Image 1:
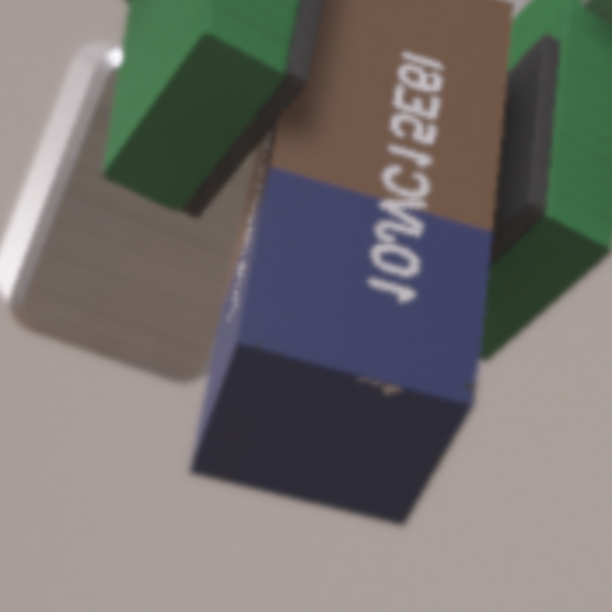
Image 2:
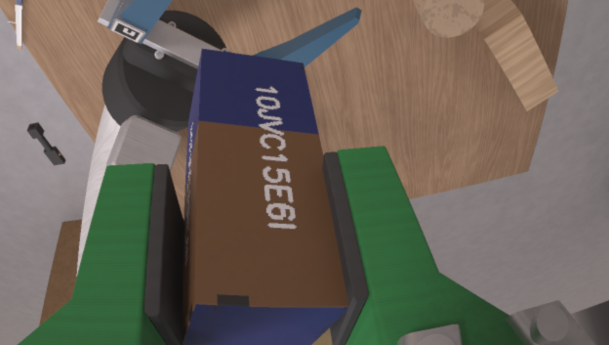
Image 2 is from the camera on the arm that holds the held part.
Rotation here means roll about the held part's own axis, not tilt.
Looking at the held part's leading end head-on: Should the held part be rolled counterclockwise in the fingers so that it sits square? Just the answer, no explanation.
No
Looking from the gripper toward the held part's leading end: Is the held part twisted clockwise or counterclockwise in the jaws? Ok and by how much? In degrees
Clockwise, 15°
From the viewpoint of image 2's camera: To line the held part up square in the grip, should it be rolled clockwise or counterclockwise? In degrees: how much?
Counterclockwise, 15°
